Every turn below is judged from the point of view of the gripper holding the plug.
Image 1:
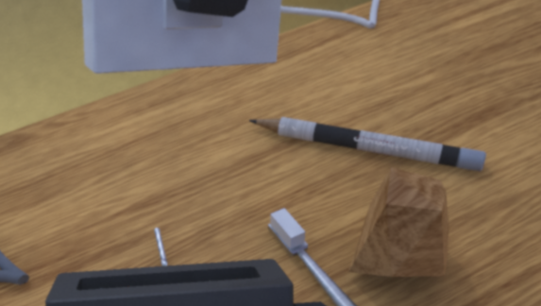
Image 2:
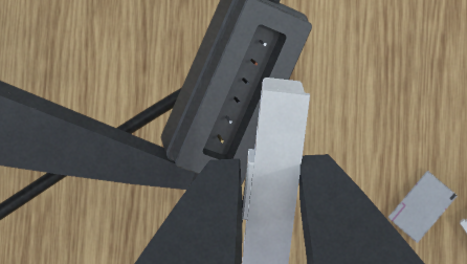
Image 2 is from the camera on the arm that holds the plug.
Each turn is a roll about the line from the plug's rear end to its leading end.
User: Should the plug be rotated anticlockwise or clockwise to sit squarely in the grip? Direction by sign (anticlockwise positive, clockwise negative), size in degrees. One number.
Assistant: 9
